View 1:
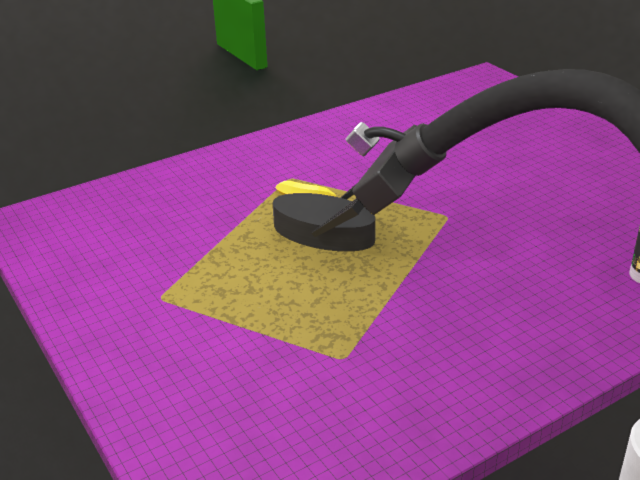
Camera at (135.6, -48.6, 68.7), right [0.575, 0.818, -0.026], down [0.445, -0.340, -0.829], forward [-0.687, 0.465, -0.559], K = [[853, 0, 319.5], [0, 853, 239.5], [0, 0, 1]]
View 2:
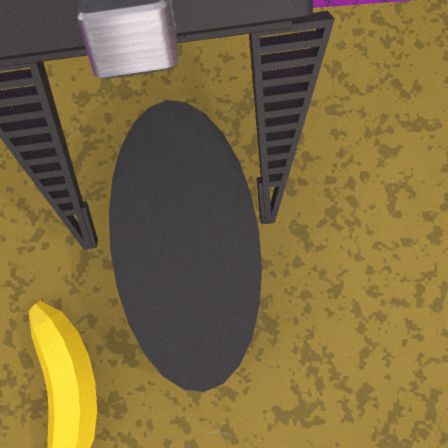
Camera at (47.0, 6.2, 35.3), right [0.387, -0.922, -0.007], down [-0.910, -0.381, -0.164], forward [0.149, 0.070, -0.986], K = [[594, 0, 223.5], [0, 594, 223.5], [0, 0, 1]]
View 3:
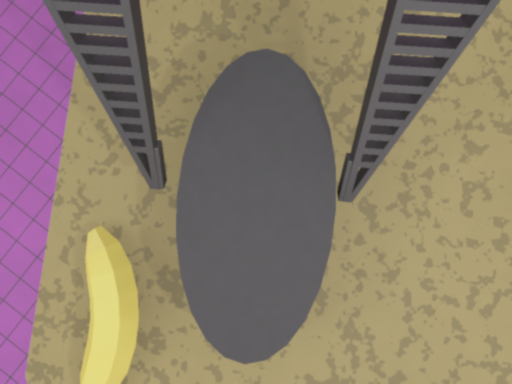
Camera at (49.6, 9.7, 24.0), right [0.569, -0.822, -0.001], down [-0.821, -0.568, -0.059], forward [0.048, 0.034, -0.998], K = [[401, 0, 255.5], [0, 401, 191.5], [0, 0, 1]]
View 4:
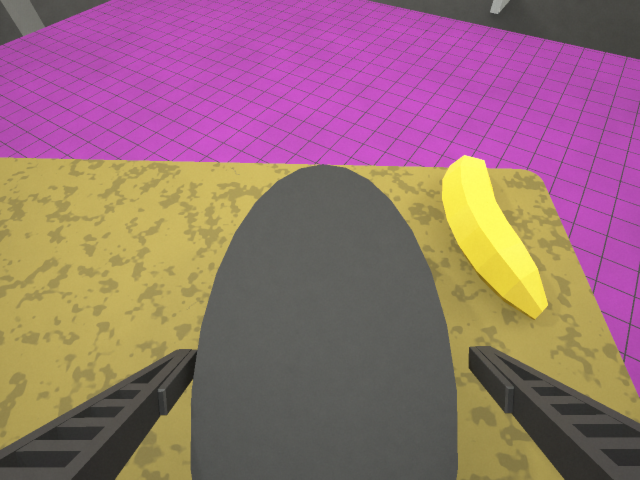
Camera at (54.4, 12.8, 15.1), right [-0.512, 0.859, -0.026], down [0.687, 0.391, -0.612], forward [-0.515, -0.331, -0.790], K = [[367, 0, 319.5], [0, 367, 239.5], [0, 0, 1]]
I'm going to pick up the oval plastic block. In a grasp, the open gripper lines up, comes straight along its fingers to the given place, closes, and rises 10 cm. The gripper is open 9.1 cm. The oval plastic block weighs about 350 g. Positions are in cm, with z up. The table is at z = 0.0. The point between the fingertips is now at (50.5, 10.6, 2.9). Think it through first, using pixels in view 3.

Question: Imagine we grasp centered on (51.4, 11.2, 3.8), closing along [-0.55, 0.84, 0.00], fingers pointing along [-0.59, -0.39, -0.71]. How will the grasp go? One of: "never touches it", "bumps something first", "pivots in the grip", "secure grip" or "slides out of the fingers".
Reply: Open fingertips: (161, 166) and (341, 171)
Their height above the table: 3.8 cm
Way in: clear.
The fingers overlap it by 0.7 cm from their tips.
Width at the pads: 7.7 cm
Once gripped, the pads press on it about 5° from head-on.
Weight: about 350 g
Center of mass: (256, 203)
The pads can hold that.
Answer: secure grip
